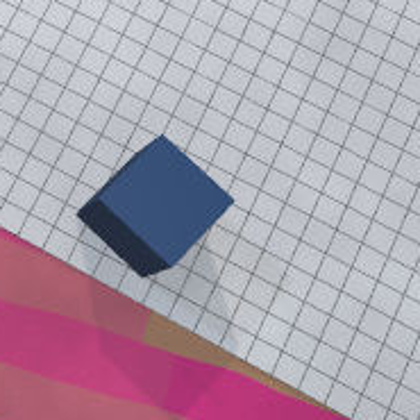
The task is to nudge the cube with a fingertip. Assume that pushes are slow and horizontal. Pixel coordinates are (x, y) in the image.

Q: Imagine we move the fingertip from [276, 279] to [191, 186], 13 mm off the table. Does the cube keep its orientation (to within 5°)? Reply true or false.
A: false
